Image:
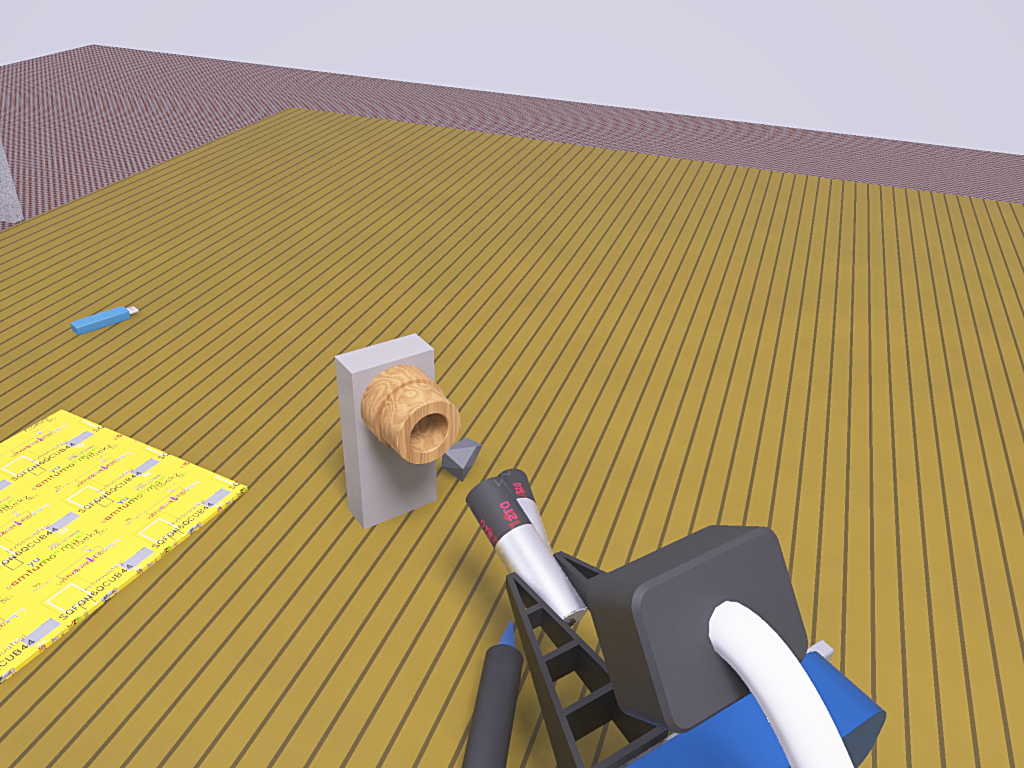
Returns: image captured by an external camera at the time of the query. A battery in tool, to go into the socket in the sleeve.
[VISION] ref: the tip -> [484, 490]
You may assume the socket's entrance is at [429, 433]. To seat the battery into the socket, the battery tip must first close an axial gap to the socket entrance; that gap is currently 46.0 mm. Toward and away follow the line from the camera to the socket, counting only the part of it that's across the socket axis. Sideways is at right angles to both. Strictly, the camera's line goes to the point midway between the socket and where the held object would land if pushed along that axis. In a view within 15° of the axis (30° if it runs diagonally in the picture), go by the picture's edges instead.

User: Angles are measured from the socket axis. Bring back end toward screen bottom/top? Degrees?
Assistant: Toward screen top, 12°

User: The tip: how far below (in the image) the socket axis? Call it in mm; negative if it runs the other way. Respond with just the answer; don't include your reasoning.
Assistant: 1.0

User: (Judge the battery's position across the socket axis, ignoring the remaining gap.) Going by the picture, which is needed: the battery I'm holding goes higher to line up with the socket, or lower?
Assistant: higher

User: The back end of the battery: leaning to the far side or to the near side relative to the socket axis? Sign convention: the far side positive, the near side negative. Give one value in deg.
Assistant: 15

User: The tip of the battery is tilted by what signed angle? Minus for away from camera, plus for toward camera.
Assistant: +15°

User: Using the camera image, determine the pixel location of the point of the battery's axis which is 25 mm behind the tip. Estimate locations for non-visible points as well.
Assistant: [514, 538]

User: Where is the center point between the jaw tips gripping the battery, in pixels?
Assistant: [533, 568]

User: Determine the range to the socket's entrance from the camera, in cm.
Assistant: 38.9 cm

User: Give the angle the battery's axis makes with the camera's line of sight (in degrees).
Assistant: 66°

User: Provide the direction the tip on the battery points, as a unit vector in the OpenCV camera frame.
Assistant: [-0.50, -0.71, 0.49]

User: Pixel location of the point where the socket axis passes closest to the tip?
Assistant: [485, 487]

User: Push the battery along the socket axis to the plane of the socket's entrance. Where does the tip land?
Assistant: [429, 435]
